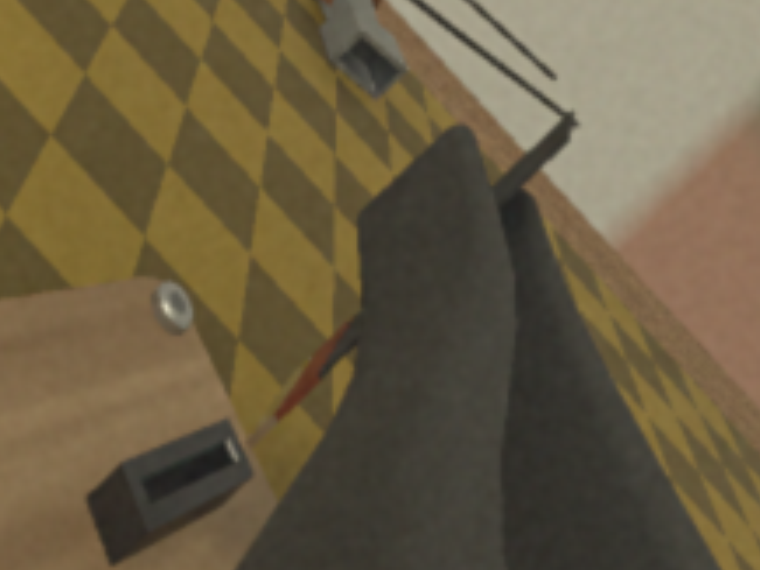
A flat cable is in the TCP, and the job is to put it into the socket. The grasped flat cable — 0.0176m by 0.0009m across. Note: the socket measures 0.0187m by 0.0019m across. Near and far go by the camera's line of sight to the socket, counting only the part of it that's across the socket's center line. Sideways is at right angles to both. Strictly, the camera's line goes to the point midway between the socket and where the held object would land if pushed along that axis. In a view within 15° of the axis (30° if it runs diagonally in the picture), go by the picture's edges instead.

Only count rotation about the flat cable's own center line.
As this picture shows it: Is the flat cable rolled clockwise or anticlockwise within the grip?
Clockwise
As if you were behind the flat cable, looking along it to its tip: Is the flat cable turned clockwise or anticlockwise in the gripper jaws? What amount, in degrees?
23 deg clockwise
